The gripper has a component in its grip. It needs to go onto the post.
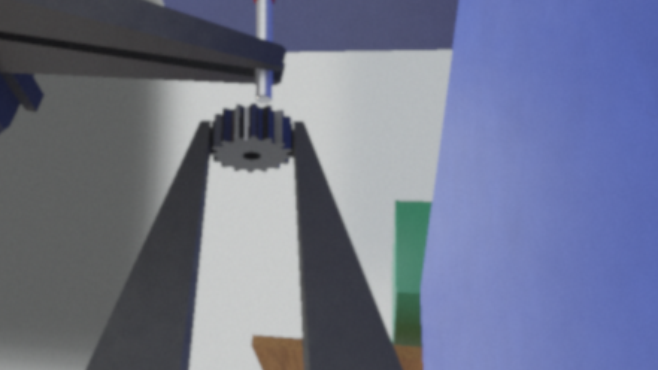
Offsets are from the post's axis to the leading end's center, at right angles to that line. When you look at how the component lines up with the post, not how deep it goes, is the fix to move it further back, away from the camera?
Yes
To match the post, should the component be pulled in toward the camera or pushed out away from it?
Pushed out
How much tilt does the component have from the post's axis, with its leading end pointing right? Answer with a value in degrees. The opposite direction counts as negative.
0.0
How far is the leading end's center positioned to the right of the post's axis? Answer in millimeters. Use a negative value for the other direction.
-3.6
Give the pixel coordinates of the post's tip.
(263, 100)
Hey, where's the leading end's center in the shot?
(252, 123)
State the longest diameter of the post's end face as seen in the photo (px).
17 px
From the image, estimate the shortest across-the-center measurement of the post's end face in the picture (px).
9 px
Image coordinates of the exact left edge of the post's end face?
(255, 100)
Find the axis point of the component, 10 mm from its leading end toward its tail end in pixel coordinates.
(251, 152)
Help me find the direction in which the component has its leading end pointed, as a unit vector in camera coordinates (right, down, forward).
[0.01, -0.88, 0.48]
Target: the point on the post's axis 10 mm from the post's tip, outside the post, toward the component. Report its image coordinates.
(263, 127)
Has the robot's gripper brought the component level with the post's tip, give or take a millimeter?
no
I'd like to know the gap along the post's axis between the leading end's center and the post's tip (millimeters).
9.7 mm
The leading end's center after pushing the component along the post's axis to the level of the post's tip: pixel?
(252, 96)
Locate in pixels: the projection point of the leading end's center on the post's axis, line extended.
(263, 127)
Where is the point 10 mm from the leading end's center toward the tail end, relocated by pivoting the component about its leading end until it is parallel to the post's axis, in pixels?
(251, 152)
